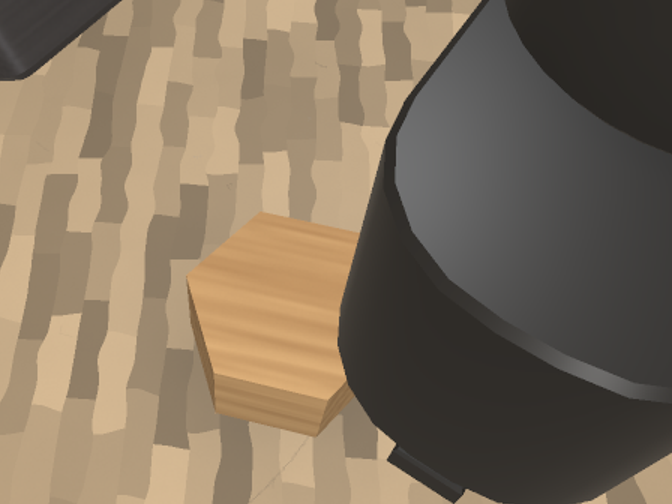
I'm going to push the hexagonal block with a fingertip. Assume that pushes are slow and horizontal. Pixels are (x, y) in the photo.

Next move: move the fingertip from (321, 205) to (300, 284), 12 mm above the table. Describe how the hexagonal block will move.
It slides along with almost no turn.
